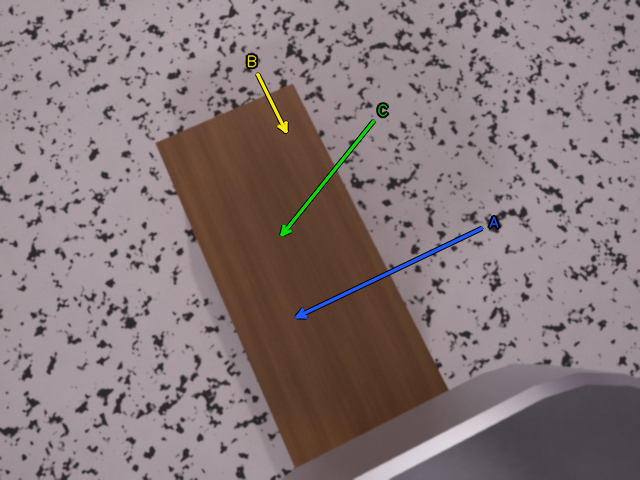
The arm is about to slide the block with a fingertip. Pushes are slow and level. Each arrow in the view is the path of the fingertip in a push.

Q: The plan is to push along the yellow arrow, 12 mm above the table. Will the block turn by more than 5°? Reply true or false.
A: false
